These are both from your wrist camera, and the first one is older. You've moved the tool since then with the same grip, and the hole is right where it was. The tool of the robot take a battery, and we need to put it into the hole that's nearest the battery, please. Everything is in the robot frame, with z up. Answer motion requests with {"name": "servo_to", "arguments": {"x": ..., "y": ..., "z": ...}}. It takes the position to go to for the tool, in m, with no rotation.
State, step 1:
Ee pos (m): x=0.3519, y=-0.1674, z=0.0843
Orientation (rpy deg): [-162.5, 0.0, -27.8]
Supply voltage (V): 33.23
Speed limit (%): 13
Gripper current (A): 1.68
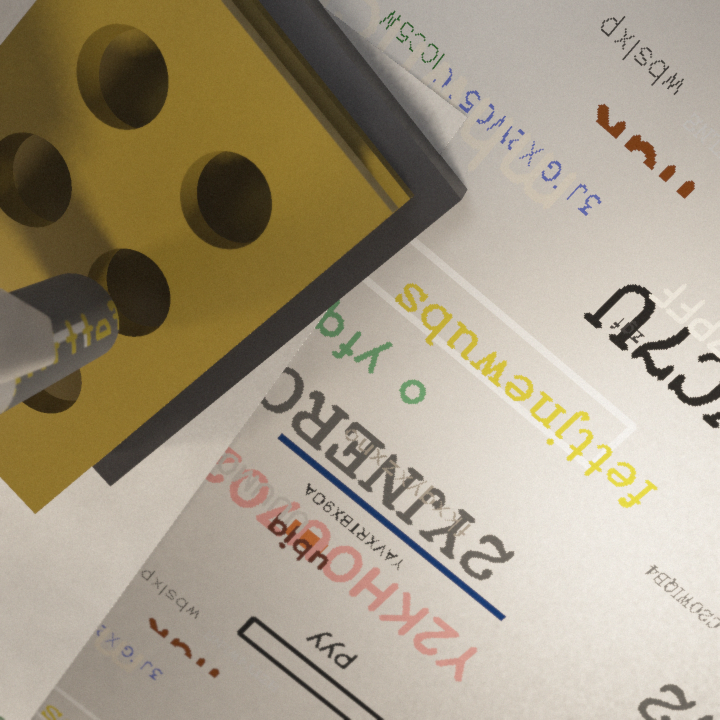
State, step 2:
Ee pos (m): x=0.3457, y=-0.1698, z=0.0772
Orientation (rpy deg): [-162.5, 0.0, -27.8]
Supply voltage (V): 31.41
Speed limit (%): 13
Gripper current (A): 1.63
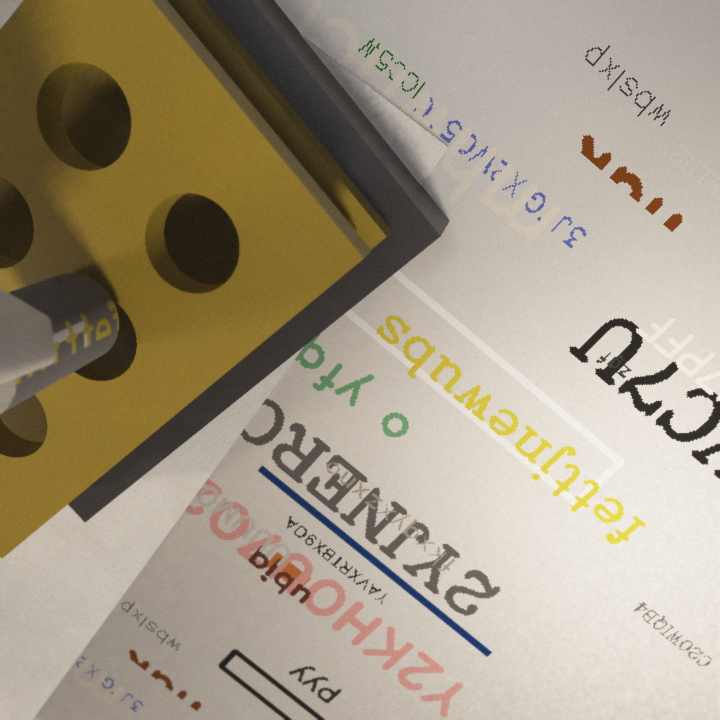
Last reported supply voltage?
31.41 V

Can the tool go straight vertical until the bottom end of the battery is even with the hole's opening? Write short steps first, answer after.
Now at x=0.3457, y=-0.1698, z=0.0772
Move by x=0.0000, y=0.0000, z=-0.0018
x: 0.3457 + 0.0000 = 0.3457
y: -0.1698 + 0.0000 = -0.1698
z: 0.0772 - 0.0018 = 0.0754
Final answer: {"name": "servo_to", "arguments": {"x": 0.3457, "y": -0.1698, "z": 0.0754}}
